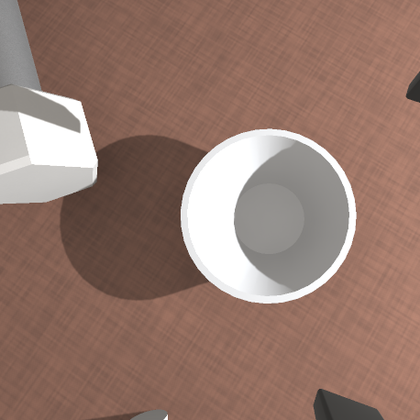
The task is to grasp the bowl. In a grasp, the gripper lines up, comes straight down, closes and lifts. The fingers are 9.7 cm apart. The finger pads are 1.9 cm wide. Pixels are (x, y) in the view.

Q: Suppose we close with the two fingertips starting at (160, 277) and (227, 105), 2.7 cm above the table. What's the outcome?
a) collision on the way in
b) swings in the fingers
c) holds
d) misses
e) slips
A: e
